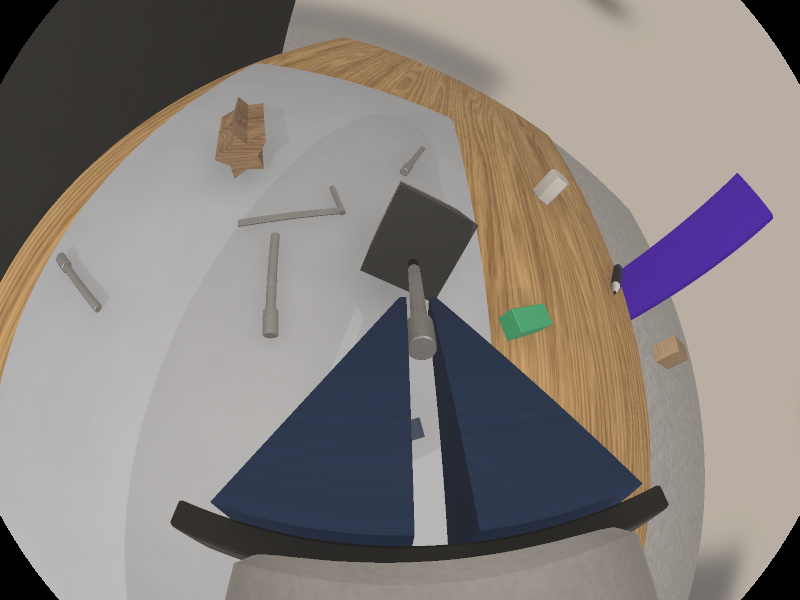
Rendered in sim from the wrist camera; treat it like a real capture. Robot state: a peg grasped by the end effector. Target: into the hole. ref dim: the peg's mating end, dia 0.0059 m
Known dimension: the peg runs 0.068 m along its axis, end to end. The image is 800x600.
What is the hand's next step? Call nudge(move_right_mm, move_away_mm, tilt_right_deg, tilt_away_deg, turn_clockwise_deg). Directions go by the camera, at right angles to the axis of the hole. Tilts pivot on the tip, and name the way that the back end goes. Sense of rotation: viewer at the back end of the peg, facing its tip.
nudge(0.0, 0.0, 0, 0, 0)
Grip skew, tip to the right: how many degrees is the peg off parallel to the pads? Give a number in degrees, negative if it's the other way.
0
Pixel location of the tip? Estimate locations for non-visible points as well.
(413, 269)
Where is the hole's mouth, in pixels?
(413, 264)
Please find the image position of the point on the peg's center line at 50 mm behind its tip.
(419, 318)
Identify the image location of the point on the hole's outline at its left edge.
(407, 264)
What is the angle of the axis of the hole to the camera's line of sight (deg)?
19°
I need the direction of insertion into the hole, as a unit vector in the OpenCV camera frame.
[0.01, -0.44, 0.90]
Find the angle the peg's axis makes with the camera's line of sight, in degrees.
20°
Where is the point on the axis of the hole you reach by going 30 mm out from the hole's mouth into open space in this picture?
(415, 286)
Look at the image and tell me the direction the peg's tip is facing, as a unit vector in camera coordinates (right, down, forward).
[0.01, -0.44, 0.90]
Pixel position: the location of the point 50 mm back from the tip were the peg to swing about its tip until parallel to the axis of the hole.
(419, 318)
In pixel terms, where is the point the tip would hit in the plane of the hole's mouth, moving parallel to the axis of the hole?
(413, 264)
